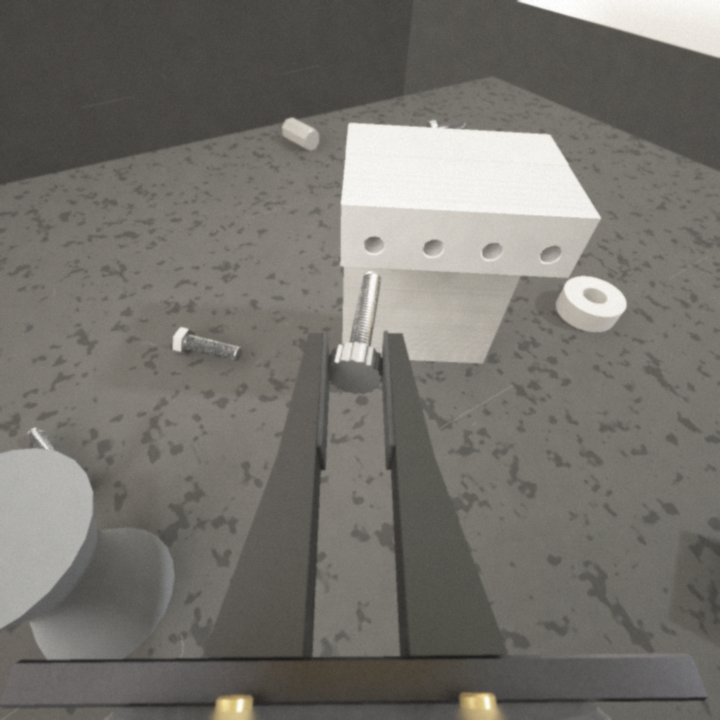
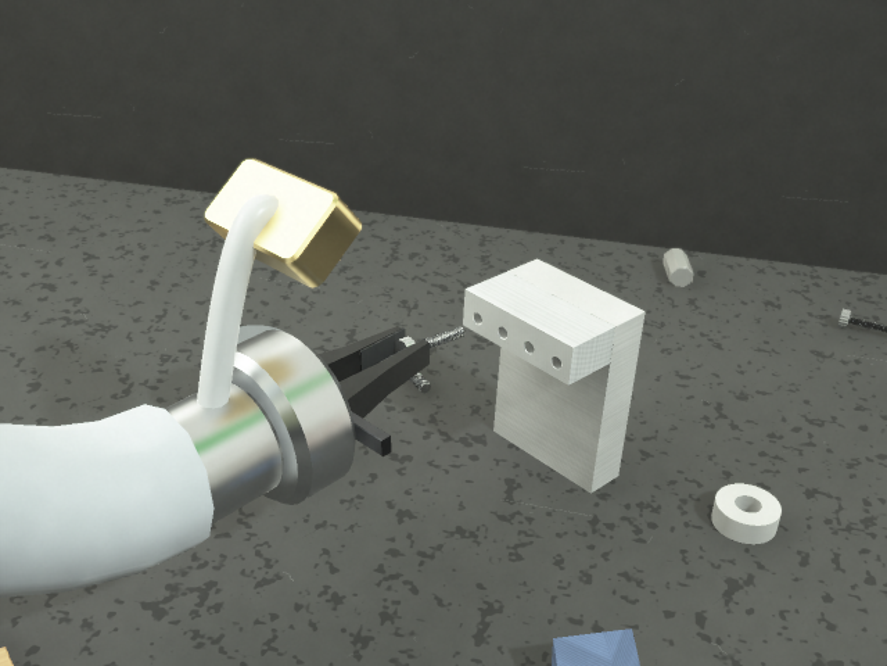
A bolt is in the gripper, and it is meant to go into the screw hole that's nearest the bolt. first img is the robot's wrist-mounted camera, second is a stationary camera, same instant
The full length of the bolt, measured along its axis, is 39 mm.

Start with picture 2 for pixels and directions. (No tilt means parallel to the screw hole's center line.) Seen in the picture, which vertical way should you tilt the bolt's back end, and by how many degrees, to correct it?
Down, 4°
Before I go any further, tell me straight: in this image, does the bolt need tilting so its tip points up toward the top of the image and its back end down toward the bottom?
Yes
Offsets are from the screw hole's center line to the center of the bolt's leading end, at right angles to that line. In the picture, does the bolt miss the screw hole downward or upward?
It misses downward in the picture.
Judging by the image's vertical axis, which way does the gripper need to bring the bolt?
Up
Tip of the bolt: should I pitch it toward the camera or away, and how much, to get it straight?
Away, 5°
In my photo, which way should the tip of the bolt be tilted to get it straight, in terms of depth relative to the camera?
Away from the camera
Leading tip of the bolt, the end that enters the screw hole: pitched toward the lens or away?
Toward the lens
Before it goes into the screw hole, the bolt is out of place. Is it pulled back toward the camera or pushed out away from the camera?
Pushed out
